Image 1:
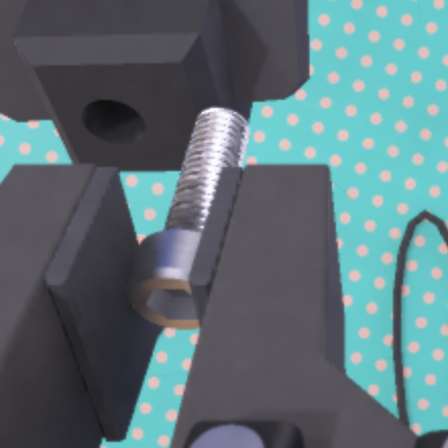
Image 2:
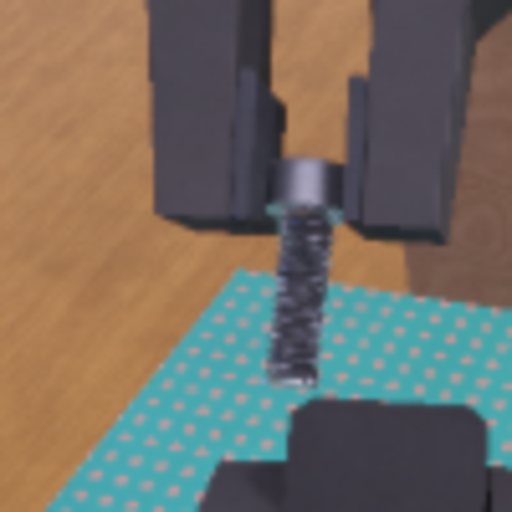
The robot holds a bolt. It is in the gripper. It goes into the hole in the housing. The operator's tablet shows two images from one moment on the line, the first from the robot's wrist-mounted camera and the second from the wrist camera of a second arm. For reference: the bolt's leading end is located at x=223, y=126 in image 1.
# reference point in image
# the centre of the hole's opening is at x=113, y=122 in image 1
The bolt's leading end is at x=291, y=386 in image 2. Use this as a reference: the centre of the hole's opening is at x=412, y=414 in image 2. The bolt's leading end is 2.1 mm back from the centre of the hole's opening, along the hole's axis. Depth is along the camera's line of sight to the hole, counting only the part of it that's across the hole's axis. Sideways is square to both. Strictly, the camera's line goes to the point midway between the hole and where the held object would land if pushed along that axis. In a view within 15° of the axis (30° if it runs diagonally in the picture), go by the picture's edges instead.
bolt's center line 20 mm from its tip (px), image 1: x=183, y=275
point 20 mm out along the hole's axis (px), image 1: x=65, y=268
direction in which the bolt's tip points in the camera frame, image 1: [0.03, -0.75, 0.67]
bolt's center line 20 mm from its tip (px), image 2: x=310, y=198
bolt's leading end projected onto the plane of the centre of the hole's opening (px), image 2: x=290, y=406
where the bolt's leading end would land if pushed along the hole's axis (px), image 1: x=226, y=112
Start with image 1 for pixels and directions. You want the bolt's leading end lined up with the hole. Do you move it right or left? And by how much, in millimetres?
left, 11.1 mm
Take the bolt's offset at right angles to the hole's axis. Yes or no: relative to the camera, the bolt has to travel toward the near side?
No
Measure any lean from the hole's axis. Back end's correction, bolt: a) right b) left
a
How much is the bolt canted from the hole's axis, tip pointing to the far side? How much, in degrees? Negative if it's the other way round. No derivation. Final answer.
0
